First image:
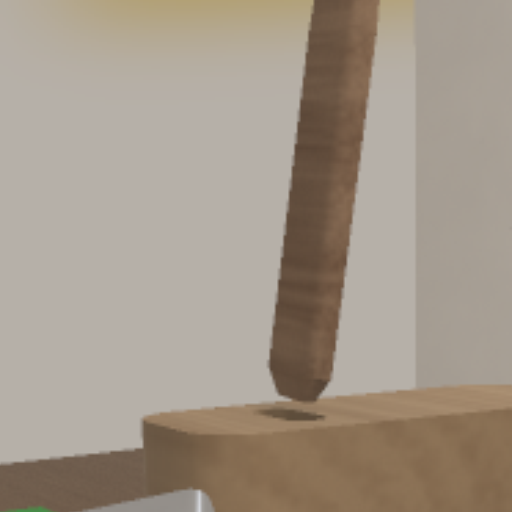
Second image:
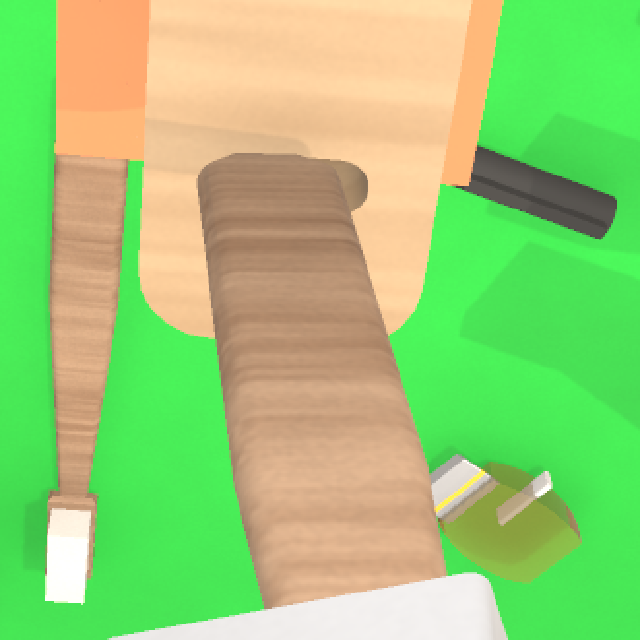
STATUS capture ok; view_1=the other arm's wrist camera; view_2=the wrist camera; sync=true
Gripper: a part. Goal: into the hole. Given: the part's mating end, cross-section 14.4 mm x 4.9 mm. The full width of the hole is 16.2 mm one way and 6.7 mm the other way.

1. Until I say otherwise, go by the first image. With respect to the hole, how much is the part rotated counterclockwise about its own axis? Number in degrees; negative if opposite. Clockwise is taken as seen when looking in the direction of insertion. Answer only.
1
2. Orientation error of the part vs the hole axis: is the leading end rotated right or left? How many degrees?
8° left
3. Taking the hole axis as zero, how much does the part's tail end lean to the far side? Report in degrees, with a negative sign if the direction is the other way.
-1
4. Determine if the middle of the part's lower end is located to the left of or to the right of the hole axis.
Right
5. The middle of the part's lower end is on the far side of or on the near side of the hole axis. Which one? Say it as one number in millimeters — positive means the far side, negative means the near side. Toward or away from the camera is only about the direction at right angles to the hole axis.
4.1
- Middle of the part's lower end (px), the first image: (295, 398)
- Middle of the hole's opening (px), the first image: (288, 414)
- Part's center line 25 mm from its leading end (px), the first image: (316, 234)
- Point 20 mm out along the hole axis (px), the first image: (285, 281)
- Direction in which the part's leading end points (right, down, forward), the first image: [-0.10, 0.97, 0.20]
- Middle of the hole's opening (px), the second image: (291, 184)
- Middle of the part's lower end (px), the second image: (265, 167)
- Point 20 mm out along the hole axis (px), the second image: (293, 295)
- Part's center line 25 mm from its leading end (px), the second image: (290, 283)
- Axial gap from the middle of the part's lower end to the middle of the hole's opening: 2.0 mm
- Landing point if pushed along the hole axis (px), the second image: (265, 157)
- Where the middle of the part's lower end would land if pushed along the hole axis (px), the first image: (296, 411)
